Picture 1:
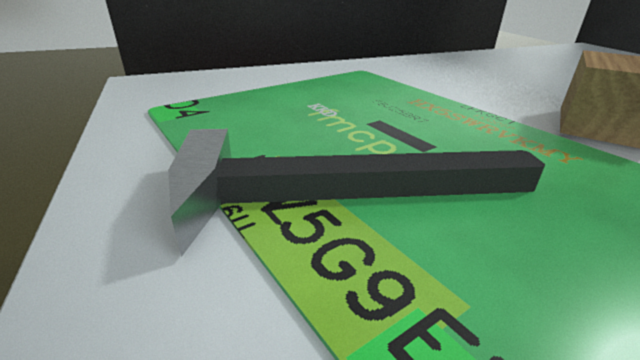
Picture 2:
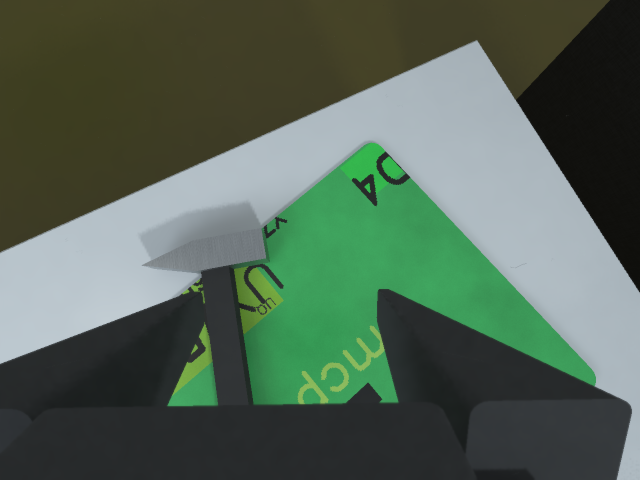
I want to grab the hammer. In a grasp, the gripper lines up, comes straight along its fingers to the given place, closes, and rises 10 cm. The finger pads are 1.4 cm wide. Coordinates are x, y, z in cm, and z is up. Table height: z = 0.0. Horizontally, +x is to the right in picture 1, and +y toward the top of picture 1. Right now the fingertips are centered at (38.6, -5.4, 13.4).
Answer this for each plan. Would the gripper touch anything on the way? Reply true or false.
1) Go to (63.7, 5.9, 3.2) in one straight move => true
